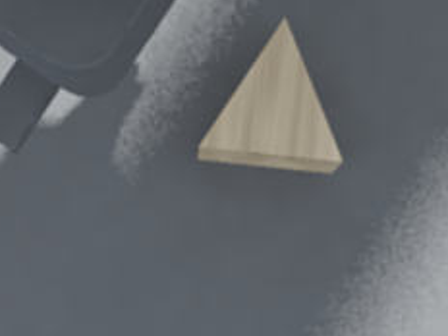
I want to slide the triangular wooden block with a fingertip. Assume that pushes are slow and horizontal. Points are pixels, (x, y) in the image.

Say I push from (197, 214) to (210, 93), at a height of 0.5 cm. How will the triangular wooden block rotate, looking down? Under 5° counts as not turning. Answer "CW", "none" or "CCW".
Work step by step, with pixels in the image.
In the image, it goes mostly up.
The center of mass is at (272, 116). Projected to the push's height, it's at (270, 120).
The push's line passes left of the center of mass.
Pushing up, left of the center of mass, turns it clockwise.
Answer: CW
